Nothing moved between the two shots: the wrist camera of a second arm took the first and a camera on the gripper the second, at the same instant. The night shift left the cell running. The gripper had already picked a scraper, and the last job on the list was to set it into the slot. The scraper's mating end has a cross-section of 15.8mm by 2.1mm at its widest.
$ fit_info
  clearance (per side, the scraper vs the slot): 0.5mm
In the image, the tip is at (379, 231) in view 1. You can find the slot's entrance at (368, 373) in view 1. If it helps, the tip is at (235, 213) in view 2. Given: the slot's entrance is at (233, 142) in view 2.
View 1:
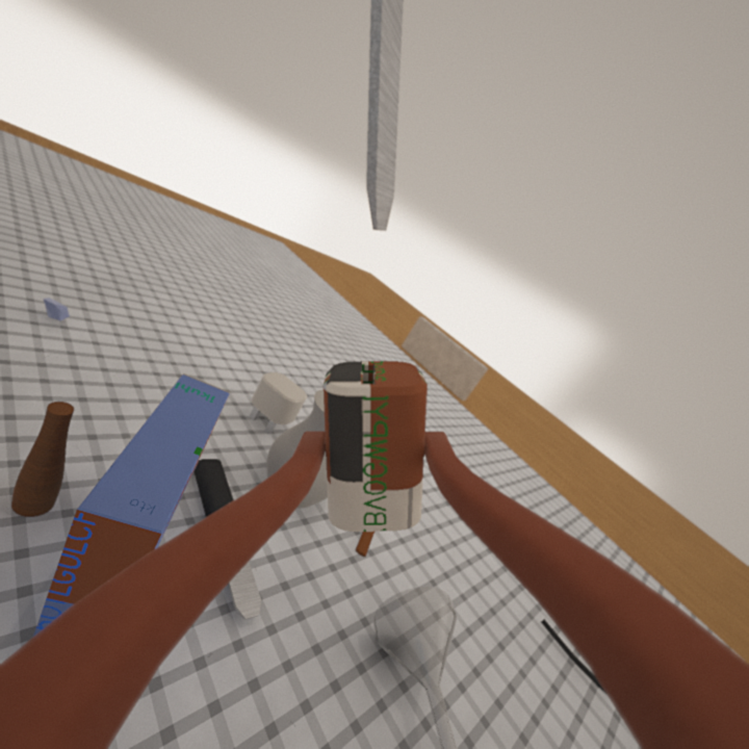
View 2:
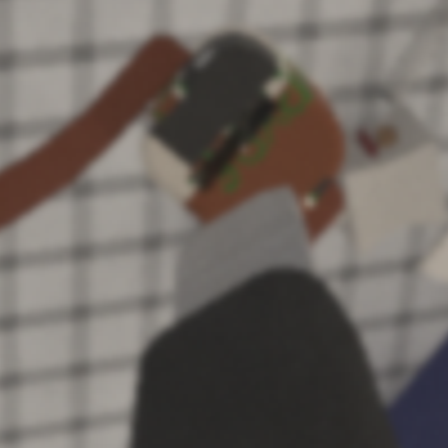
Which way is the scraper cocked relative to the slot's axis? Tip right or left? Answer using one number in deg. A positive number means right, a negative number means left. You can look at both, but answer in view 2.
-1
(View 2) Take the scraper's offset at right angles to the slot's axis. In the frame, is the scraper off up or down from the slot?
down
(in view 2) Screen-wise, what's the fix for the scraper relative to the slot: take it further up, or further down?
Take it further up on the screen.
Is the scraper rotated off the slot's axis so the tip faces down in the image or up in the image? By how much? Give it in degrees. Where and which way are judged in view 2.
1° up
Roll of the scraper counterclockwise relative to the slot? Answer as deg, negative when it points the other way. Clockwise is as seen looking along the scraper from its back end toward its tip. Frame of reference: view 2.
-18
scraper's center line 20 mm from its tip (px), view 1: (383, 130)
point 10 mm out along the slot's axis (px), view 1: (368, 335)
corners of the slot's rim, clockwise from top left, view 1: (362, 363), (373, 363), (375, 383), (362, 383)
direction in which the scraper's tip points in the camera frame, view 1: [-0.03, 0.95, 0.32]
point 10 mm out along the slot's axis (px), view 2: (233, 152)
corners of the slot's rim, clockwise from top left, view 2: (262, 91), (279, 105), (204, 193), (187, 179)
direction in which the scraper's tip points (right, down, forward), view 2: [-0.04, -0.24, 0.97]
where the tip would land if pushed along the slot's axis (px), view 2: (234, 168)
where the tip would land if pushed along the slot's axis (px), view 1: (378, 376)
